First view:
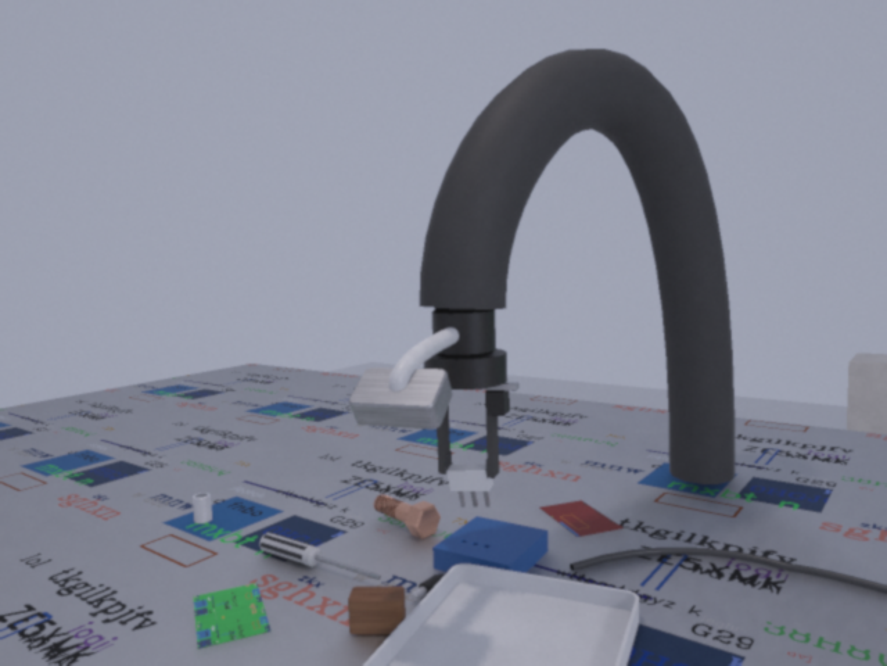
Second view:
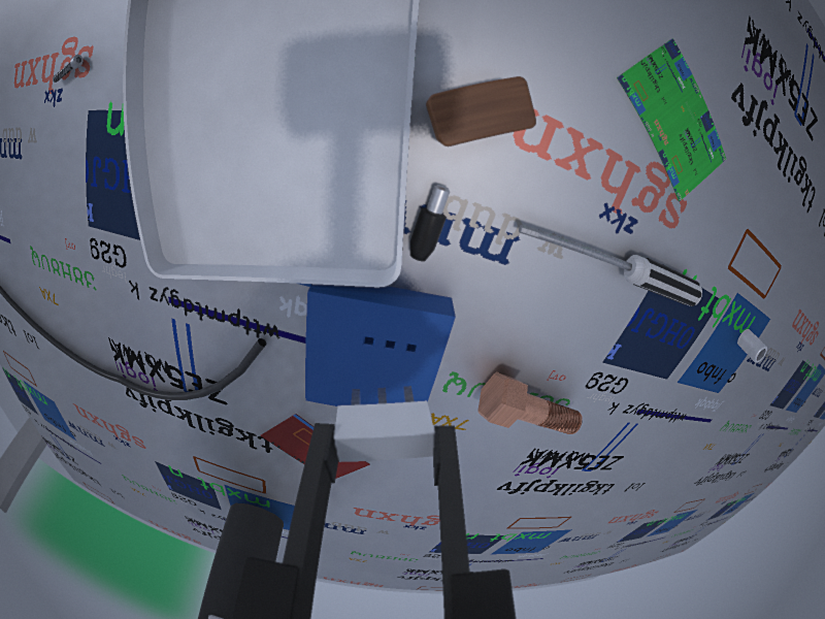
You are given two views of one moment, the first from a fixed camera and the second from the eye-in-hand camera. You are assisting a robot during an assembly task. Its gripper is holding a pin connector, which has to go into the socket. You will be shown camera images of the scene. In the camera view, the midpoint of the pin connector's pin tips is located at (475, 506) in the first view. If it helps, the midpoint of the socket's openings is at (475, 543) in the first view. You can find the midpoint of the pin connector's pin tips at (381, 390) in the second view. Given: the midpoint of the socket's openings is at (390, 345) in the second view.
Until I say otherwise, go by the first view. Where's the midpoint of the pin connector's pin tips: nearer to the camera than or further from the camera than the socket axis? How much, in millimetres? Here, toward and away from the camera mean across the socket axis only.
1.2 mm nearer
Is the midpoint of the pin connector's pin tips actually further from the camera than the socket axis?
no
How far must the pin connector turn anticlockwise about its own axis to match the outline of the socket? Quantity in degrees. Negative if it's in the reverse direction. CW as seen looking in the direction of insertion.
-11
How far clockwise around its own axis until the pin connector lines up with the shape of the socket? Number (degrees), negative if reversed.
+11
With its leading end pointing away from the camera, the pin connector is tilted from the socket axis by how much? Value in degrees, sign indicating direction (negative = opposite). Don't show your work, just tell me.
+7
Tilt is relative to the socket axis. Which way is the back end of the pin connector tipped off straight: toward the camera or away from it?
The back end is tipped toward the camera.
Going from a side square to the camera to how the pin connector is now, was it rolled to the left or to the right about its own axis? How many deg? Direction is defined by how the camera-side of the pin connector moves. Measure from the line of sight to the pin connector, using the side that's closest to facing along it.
23° left
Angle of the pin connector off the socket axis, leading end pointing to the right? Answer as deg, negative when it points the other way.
+9
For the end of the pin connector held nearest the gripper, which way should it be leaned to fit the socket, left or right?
right
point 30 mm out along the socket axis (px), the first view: (474, 512)
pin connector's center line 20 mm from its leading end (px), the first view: (471, 486)
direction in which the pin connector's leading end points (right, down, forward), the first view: [0.20, 0.95, 0.23]
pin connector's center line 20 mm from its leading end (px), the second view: (383, 417)
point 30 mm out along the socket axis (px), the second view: (387, 382)
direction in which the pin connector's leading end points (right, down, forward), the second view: [-0.11, -0.36, 0.93]
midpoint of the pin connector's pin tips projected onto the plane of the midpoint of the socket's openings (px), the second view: (386, 344)
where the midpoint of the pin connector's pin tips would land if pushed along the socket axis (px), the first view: (477, 543)
